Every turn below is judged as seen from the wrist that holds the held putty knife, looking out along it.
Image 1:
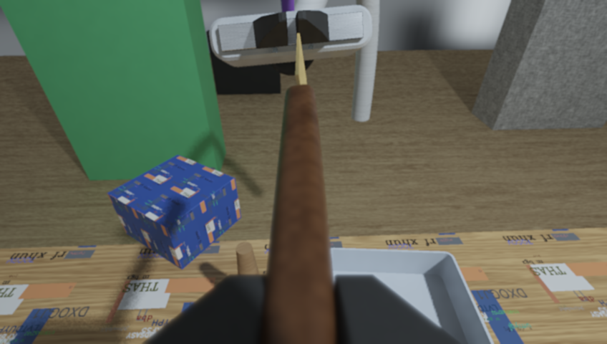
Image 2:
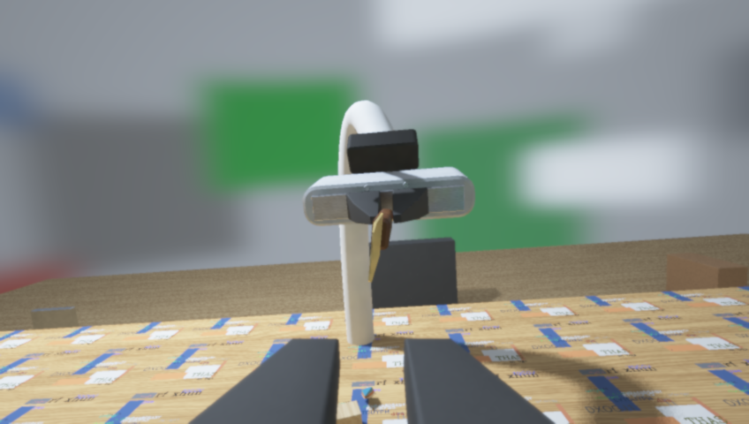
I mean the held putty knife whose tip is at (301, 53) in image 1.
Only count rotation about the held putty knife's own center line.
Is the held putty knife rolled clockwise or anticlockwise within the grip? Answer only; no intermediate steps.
Anticlockwise
